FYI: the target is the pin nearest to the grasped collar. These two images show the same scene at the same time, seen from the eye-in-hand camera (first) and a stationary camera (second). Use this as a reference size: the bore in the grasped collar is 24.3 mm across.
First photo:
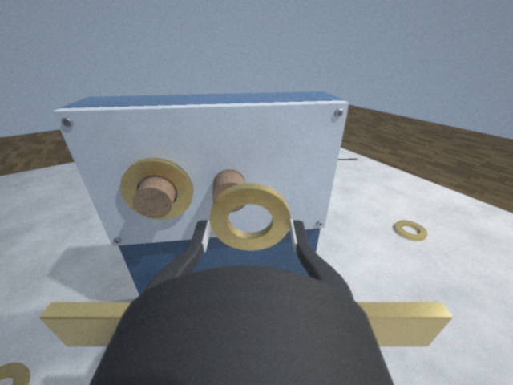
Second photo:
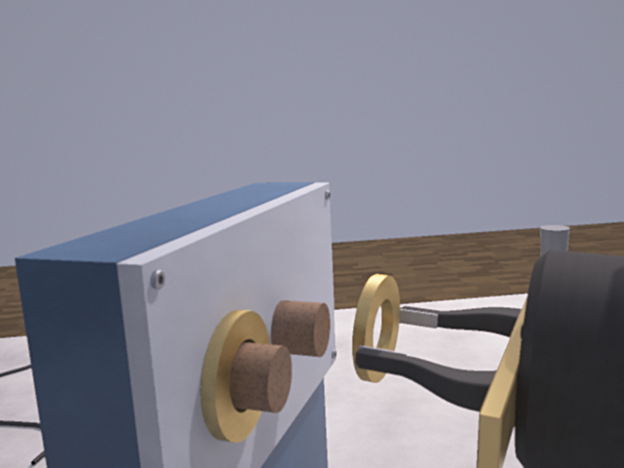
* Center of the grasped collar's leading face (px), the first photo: (250, 216)
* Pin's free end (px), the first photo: (230, 198)
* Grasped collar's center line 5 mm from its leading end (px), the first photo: (250, 222)
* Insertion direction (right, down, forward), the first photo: [-0.12, -0.52, 0.84]
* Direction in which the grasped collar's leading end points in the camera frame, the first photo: [0.00, -0.55, 0.83]
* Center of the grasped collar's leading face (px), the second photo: (371, 327)
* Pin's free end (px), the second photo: (322, 329)
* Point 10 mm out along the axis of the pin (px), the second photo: (346, 331)
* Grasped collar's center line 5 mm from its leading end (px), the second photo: (383, 329)
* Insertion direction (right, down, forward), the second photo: [-0.95, -0.02, 0.32]
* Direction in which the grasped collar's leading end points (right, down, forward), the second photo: [-0.90, -0.08, 0.43]
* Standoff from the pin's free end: 17.5 mm
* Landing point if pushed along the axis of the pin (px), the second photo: (330, 324)
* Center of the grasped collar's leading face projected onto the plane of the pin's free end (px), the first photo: (247, 198)

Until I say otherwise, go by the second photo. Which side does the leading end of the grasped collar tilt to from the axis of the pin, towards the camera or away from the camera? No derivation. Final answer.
Away

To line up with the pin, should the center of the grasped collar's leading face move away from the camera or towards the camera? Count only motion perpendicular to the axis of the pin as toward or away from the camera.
Towards

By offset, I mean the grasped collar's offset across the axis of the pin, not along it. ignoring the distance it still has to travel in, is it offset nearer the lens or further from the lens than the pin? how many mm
further from the lens, 10.2 mm

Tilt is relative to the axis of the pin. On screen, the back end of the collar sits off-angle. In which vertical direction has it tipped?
Down

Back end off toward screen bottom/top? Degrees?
Toward screen bottom, 4°
